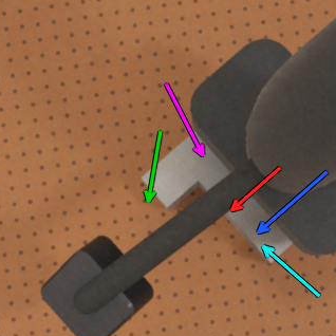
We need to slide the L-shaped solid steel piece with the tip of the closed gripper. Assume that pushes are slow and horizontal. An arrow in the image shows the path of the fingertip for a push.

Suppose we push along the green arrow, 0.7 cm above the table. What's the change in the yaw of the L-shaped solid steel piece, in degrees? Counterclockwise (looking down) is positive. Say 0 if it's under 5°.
25
